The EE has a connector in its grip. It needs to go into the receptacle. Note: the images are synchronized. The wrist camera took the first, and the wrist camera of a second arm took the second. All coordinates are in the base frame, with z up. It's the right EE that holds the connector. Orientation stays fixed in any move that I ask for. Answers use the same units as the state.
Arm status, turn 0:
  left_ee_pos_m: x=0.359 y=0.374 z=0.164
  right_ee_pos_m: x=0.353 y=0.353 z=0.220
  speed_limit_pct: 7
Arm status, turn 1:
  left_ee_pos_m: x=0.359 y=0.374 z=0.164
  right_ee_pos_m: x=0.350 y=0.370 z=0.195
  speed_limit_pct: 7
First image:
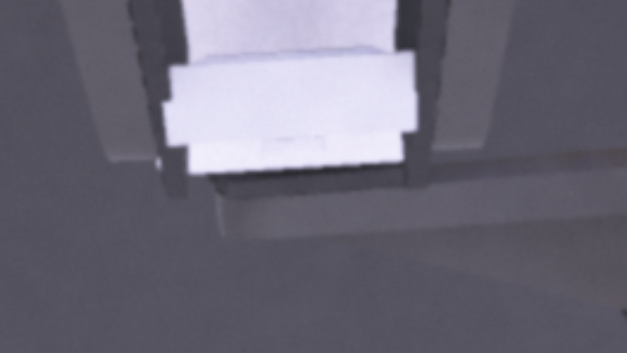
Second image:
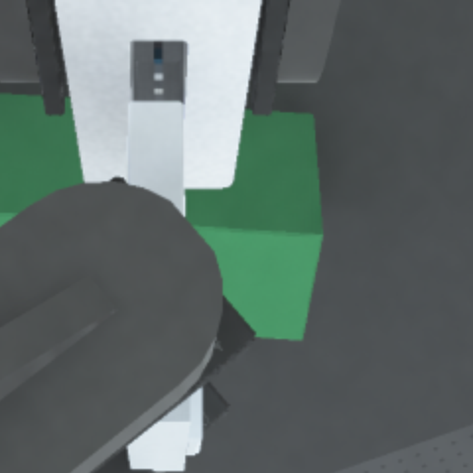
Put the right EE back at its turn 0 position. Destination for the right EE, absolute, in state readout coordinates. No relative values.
x=0.353 y=0.353 z=0.220
